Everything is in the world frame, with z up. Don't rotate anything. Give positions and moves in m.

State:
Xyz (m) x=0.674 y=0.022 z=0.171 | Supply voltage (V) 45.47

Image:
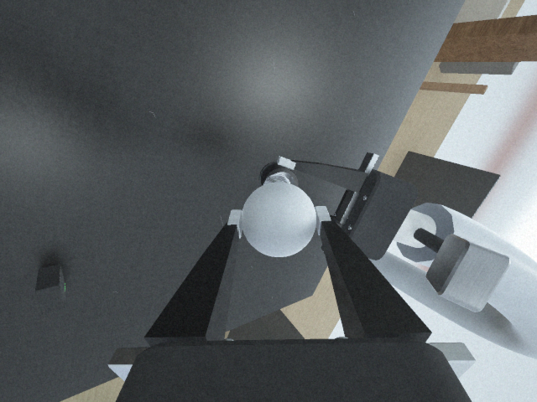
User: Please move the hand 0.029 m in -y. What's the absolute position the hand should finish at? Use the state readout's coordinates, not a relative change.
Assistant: x=0.674 y=-0.007 z=0.171
